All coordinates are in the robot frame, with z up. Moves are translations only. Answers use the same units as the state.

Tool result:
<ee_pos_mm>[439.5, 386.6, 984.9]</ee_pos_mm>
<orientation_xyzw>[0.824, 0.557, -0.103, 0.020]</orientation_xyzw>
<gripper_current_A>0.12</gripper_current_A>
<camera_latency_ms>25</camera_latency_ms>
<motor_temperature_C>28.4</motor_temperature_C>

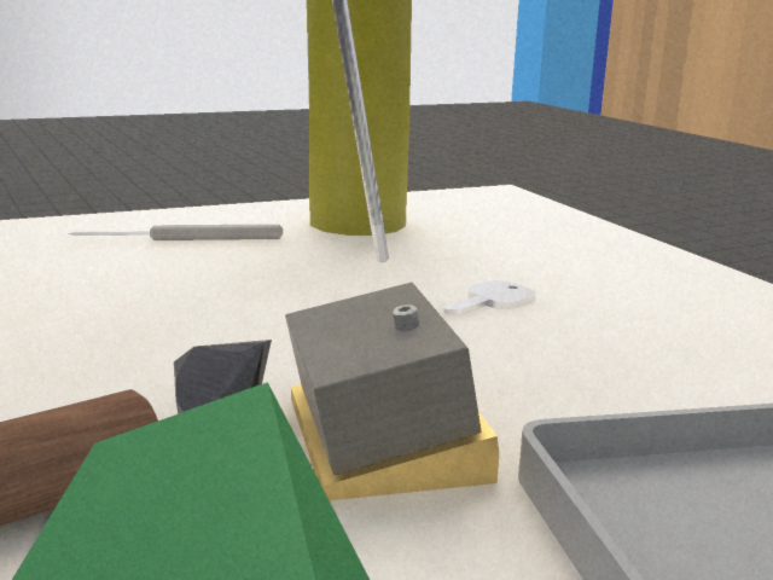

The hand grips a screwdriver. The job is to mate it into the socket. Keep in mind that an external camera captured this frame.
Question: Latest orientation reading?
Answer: [0.824, 0.557, -0.103, 0.020]
